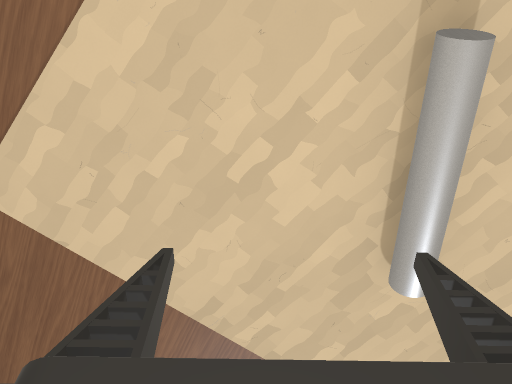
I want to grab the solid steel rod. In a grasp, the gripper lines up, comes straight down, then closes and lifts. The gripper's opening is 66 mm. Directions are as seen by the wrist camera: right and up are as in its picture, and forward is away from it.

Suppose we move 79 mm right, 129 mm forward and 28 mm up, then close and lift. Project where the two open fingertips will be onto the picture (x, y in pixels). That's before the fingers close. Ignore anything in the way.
[358, 171] and [478, 173]

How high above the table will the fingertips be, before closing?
8 mm

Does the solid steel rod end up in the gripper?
Yes

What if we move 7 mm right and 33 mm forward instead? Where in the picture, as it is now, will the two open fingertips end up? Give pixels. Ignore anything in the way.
[211, 242] and [401, 245]

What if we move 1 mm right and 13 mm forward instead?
[183, 249] and [401, 252]
